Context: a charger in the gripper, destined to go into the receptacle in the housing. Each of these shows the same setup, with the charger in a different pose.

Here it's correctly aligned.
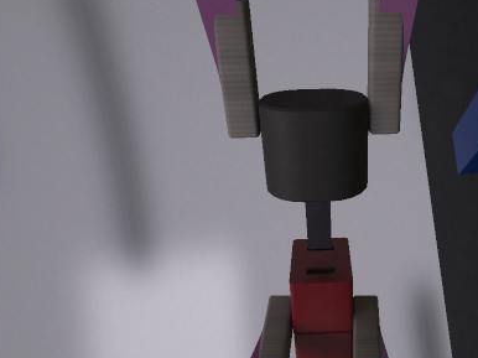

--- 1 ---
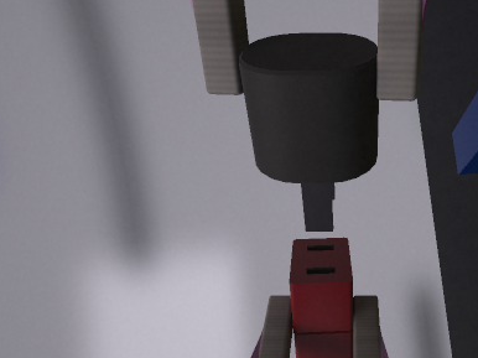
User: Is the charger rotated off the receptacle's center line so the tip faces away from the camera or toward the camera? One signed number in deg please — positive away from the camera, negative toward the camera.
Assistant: 11
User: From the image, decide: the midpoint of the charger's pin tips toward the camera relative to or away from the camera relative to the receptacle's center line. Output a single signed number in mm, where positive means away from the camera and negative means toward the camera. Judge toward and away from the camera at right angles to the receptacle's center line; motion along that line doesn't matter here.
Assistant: -13
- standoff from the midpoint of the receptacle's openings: 20 mm

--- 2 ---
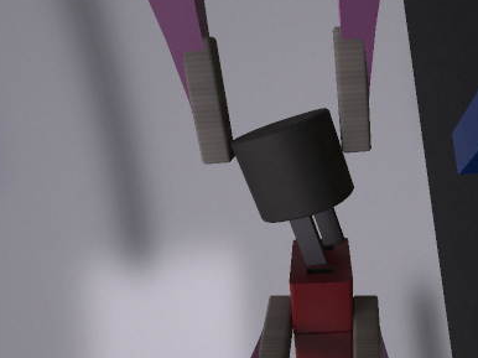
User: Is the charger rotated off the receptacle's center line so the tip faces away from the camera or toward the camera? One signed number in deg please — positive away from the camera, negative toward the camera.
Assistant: -8
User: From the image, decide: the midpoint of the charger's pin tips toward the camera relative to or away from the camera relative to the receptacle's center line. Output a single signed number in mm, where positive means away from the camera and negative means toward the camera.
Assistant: 0
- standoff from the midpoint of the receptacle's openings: 2 mm

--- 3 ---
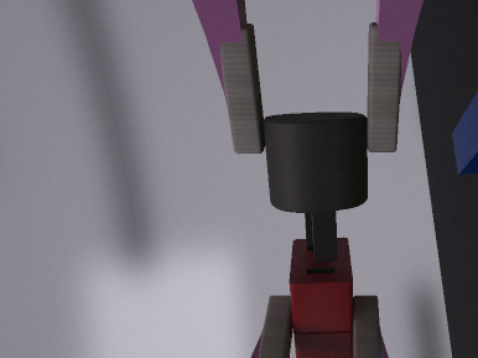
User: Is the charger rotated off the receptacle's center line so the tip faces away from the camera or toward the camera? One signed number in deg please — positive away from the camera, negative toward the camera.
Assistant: -8
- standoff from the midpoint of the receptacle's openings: 2 mm
